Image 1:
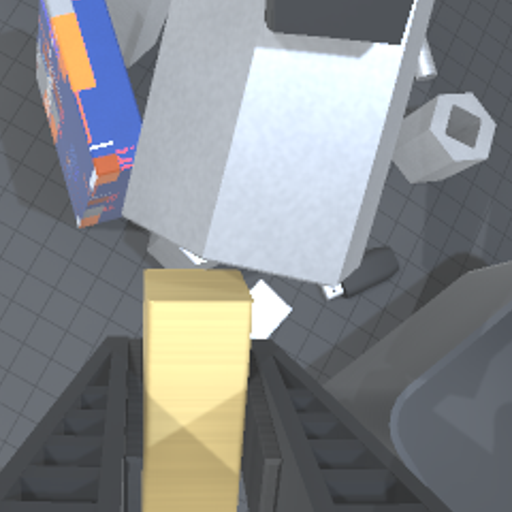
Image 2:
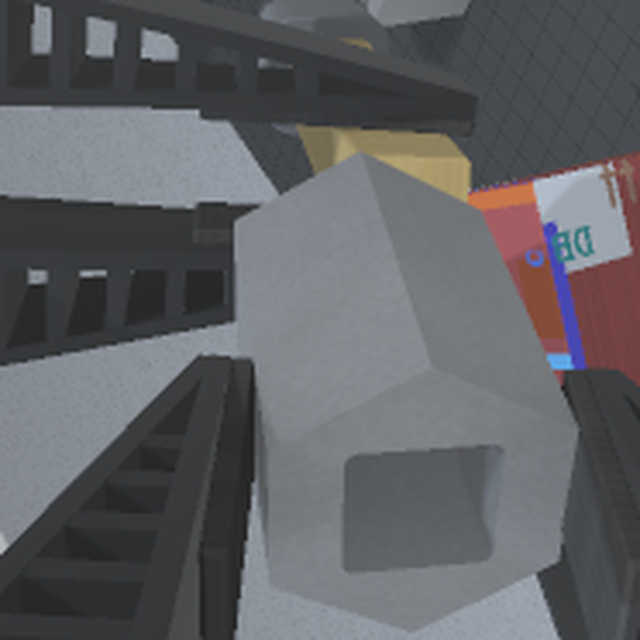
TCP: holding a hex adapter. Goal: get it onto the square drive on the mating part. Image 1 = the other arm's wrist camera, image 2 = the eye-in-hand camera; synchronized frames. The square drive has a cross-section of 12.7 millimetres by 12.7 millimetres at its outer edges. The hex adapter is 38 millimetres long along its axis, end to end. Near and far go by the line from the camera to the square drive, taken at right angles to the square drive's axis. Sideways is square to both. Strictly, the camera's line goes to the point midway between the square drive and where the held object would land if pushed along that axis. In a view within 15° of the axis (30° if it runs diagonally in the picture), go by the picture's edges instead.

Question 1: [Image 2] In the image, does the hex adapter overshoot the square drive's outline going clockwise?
No.
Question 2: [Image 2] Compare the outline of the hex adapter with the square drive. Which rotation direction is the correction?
Clockwise
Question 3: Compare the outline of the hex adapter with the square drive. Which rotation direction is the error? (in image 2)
Counterclockwise
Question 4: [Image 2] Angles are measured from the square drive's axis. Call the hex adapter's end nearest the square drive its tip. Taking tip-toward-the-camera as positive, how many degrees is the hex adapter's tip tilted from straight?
11 degrees
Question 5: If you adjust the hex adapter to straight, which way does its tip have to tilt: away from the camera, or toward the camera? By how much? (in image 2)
Away from the camera, 11 degrees
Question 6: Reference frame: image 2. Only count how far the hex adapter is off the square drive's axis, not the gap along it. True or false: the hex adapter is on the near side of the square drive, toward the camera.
False
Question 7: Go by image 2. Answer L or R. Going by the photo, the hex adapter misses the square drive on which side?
L
